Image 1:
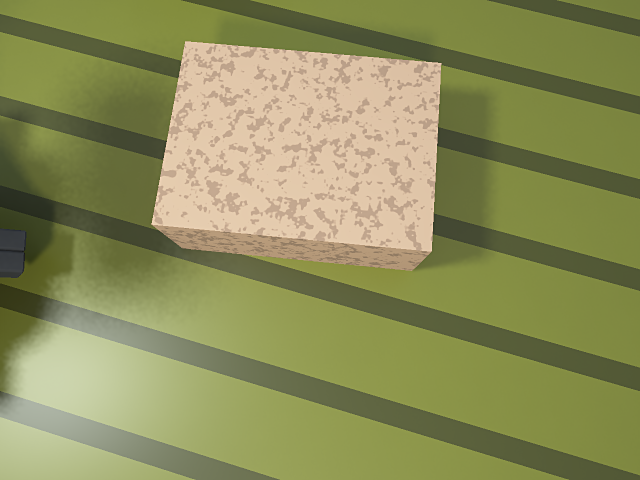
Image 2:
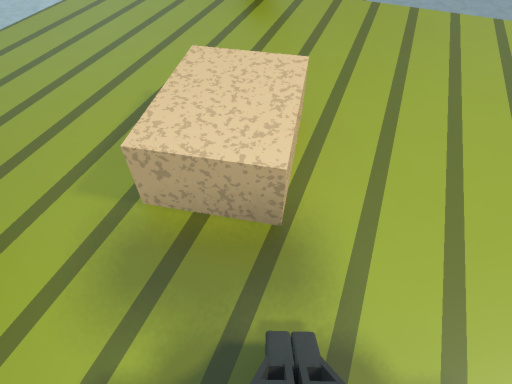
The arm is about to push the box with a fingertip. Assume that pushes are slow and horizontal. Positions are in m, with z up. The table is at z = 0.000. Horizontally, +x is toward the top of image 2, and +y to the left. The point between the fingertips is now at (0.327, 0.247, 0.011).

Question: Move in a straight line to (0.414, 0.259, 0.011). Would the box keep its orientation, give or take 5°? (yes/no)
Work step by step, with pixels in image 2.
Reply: The push goes from (289, 348) to (253, 158).
In image 2, it goes mostly up.
The center of mass is at (231, 125). Projected to the push's height, it's at (232, 135).
The push's line passes right of the center of mass.
Pushing up, right of the center of mass, turns it counterclockwise.
Answer: no
